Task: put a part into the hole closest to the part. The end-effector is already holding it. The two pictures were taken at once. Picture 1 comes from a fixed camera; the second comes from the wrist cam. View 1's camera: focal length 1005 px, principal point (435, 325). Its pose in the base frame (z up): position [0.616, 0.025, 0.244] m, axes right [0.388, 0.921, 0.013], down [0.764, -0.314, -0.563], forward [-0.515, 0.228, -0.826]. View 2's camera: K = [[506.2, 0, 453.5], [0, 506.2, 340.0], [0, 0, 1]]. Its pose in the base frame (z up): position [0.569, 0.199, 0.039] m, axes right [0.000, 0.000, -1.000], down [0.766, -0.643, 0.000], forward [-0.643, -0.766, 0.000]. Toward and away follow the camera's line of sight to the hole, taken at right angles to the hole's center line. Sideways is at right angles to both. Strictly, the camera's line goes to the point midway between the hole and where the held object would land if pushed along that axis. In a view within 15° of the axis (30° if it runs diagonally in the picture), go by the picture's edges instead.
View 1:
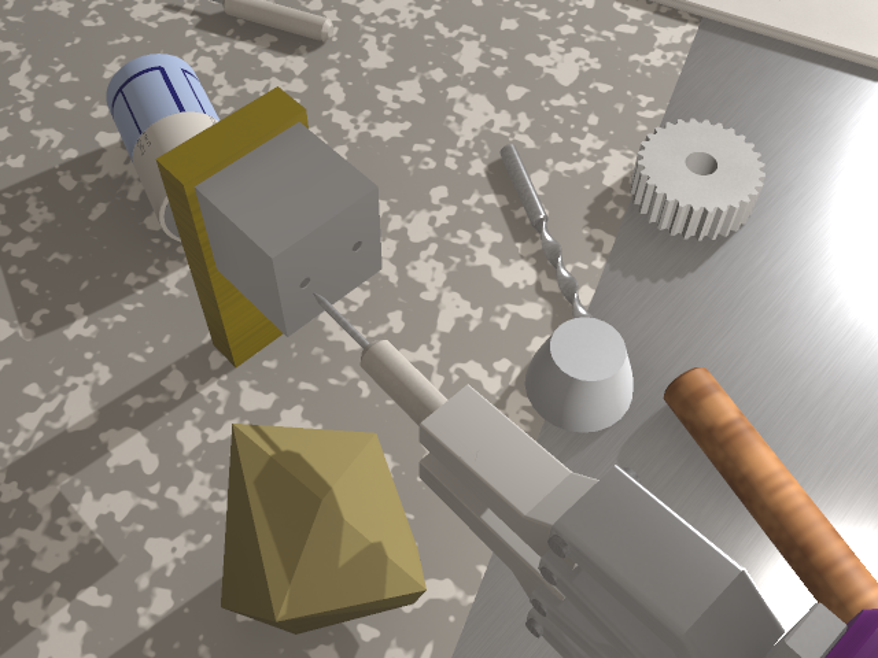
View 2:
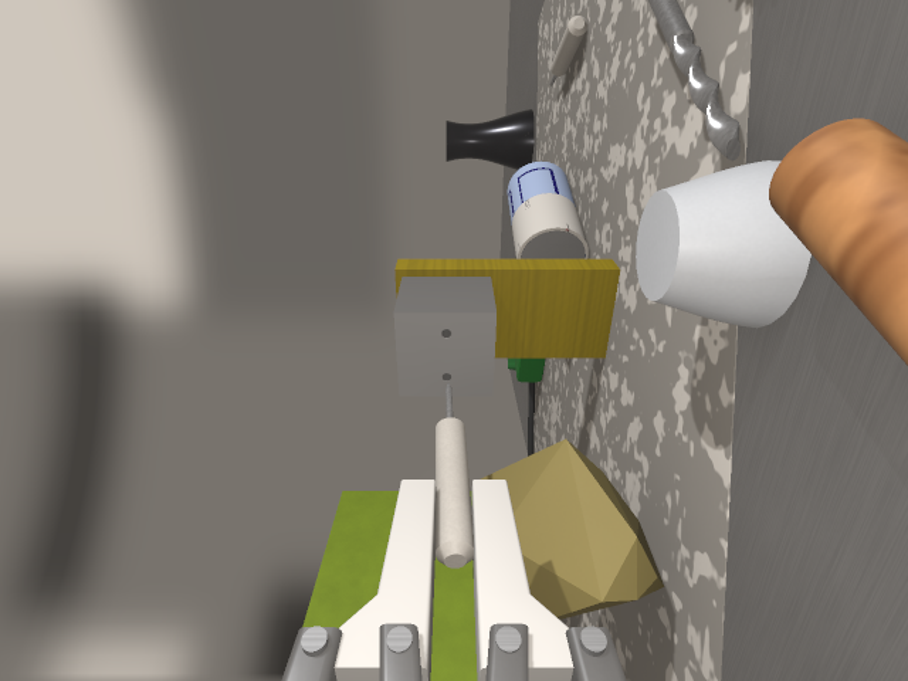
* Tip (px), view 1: (313, 292)
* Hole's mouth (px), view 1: (305, 283)
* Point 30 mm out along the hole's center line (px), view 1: (385, 357)
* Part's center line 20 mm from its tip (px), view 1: (364, 344)
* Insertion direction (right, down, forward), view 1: [-0.69, -0.60, 0.40]
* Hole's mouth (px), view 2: (446, 377)
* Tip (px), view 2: (448, 383)
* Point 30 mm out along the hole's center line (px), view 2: (445, 433)
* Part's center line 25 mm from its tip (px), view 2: (450, 431)
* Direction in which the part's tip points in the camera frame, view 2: [-0.03, -0.51, 0.86]
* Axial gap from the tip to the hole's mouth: 3.2 mm
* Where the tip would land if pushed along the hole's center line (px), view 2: (448, 378)
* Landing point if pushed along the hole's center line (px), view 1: (305, 285)
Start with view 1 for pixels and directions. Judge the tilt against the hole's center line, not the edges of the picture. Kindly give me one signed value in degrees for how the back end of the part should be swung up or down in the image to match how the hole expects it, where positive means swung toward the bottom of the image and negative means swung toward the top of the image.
-2°
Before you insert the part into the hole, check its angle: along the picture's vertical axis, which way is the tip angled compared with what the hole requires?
Up
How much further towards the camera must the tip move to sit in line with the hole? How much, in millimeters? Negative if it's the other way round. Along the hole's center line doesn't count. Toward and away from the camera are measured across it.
0.5
